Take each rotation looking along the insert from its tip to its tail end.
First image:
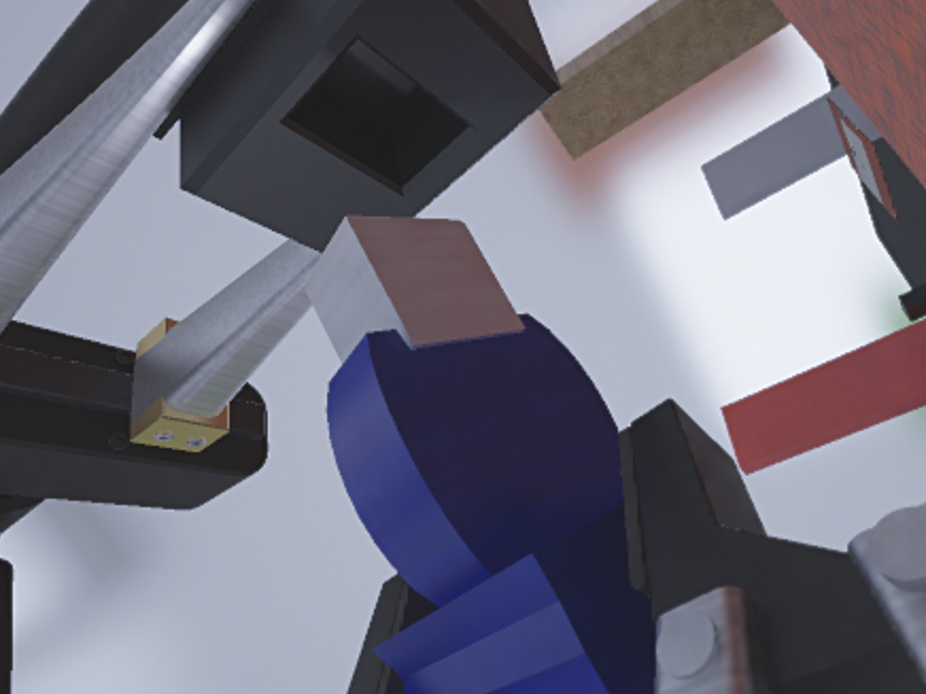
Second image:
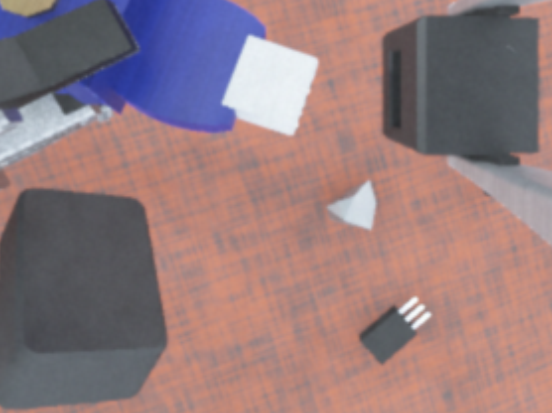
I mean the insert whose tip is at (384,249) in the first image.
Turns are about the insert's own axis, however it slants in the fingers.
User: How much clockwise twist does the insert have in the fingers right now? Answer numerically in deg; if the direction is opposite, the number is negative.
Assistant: 13
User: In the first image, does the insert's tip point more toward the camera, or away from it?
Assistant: away
